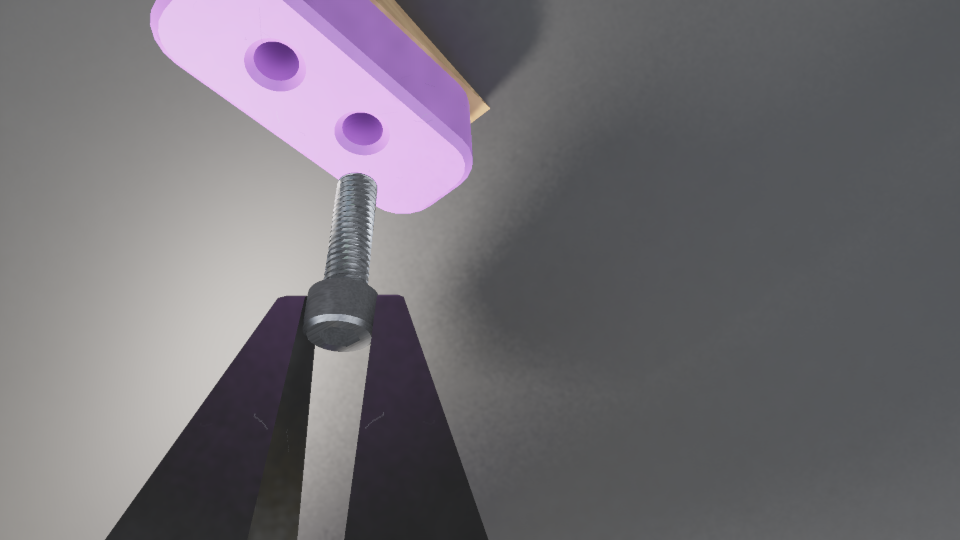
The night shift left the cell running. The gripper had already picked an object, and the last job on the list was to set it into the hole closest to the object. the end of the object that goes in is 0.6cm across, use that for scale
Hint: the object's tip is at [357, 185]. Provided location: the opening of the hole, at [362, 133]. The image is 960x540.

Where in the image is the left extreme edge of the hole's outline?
[341, 130]

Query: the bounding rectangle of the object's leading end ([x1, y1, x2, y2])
[337, 171, 377, 197]

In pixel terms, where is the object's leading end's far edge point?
[356, 197]

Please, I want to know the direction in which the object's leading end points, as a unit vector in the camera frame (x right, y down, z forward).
[-0.01, -0.82, 0.57]

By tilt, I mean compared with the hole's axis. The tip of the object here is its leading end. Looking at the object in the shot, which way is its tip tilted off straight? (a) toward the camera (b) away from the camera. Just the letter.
a

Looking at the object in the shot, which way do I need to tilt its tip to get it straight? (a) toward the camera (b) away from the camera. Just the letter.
b

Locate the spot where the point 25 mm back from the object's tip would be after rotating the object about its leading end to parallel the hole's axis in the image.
[343, 319]

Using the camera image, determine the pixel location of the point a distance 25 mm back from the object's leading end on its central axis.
[339, 333]

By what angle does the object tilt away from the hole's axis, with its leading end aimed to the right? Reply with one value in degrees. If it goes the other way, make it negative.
1

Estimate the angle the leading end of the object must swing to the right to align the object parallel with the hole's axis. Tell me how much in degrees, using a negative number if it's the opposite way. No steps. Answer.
-1

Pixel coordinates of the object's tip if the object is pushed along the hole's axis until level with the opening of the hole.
[362, 137]
